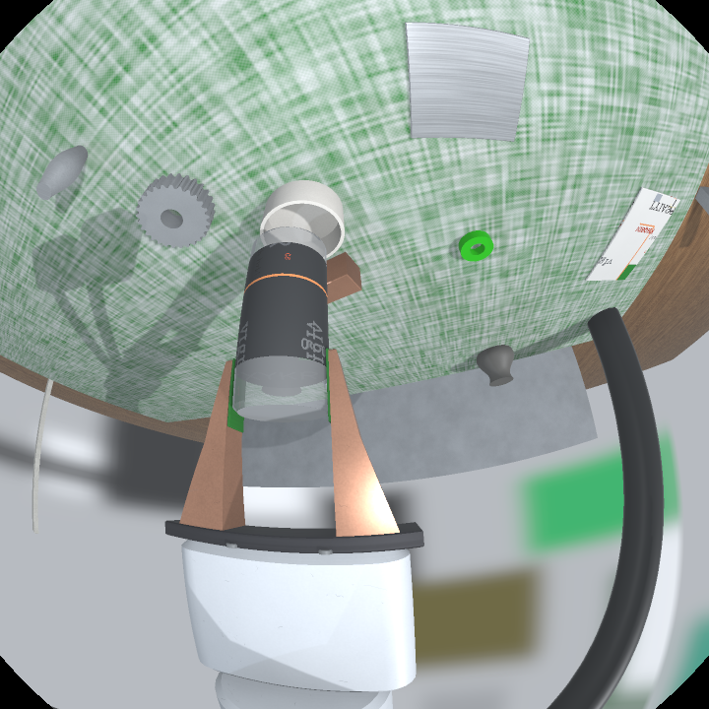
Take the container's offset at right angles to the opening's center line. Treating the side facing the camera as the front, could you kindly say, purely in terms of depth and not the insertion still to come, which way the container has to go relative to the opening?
Toward the front
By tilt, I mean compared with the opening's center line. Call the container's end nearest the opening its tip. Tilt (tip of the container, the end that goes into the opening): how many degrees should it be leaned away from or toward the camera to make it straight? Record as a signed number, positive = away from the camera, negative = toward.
3°
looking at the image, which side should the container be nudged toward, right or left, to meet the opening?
right
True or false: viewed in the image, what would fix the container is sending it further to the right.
True
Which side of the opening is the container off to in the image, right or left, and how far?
Left, 6 mm
